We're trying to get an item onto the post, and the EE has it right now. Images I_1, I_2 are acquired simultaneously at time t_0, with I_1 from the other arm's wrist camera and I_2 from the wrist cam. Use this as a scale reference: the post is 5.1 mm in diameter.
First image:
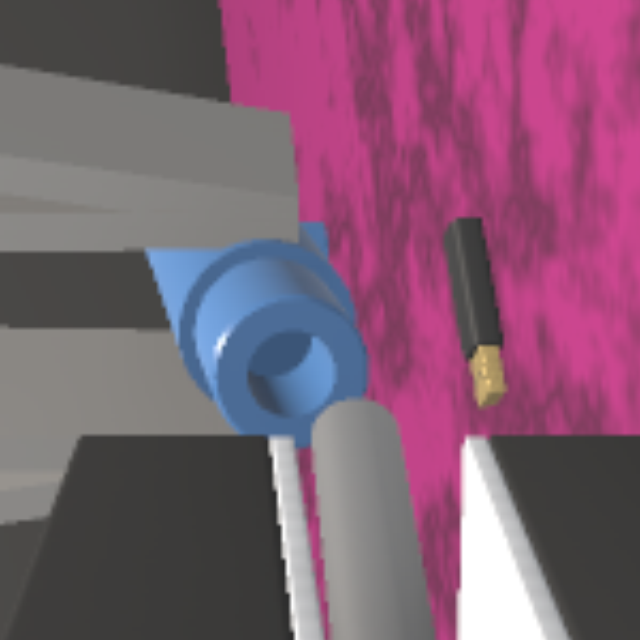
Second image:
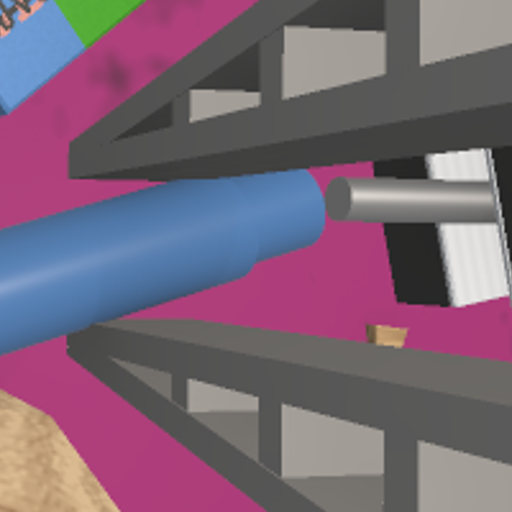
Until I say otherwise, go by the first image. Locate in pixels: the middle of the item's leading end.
(291, 374)
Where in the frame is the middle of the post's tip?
(355, 436)
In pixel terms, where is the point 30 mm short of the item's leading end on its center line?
(230, 259)
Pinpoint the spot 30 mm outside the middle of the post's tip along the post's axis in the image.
(322, 196)
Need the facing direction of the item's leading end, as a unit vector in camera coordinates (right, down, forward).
[0.10, 0.11, -0.99]
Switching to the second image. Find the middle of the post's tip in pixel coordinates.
(337, 199)
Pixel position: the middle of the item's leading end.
(294, 203)
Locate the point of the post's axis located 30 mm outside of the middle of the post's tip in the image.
(88, 193)
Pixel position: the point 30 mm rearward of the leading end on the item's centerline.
(53, 275)
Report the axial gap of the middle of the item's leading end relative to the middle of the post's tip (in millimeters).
7.6 mm
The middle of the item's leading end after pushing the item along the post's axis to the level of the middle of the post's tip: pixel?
(356, 204)
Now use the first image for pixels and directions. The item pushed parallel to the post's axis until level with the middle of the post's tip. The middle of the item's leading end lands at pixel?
(297, 446)
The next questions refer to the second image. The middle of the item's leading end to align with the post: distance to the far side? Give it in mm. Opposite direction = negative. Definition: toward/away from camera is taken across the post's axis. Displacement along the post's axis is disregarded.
3.3
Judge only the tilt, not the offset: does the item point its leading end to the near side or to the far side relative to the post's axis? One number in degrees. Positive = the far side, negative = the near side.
7.1
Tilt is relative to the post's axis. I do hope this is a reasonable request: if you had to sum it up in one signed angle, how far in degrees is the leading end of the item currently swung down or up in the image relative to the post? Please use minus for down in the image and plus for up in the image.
+15.0°
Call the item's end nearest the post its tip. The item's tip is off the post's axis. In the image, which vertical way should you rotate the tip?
Down
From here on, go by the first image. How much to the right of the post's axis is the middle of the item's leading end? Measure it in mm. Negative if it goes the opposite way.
-3.3
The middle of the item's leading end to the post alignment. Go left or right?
right
